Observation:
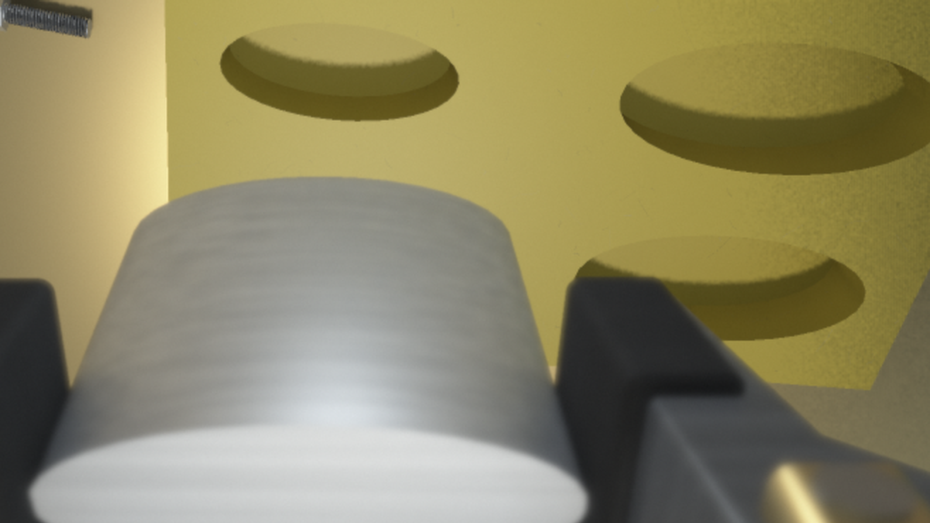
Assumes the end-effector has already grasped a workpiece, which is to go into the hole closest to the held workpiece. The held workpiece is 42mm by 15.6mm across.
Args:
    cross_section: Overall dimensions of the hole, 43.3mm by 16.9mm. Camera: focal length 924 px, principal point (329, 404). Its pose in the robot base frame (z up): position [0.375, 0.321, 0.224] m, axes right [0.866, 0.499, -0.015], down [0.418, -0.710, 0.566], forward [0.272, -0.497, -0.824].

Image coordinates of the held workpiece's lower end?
(320, 242)

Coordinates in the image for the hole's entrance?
(339, 73)

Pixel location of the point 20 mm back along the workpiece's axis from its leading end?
(315, 343)

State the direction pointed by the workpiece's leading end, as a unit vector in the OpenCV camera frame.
[0.02, -0.61, 0.79]

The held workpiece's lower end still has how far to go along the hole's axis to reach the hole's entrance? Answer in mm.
Can't tell exactly when looking along the axis: roughly 64 to 82 mm. A side view would help.

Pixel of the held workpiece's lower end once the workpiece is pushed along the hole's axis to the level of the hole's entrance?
(330, 62)

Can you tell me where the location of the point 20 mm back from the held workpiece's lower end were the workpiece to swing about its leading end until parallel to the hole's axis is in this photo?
(316, 333)

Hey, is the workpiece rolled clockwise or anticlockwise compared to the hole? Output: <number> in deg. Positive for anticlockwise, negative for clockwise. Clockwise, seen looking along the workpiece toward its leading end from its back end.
+4.9

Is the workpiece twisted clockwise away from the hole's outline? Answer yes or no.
No

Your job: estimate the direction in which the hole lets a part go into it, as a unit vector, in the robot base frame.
[0.00, 0.00, -1.00]

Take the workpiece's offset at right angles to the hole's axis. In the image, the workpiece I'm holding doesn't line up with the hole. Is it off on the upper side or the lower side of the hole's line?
upper

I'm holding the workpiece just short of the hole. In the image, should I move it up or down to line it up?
down

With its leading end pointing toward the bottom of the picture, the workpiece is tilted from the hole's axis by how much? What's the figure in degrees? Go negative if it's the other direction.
-3.2

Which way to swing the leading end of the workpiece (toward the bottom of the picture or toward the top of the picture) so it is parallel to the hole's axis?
down

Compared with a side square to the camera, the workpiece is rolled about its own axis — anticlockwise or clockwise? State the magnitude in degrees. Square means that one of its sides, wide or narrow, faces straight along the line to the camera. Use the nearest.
3.5 deg anticlockwise

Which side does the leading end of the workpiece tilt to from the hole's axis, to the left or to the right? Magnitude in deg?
0.2 deg right

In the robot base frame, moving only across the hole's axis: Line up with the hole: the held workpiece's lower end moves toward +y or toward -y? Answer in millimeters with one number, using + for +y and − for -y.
-1

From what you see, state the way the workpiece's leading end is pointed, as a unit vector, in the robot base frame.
[-0.02, 0.05, -1.00]
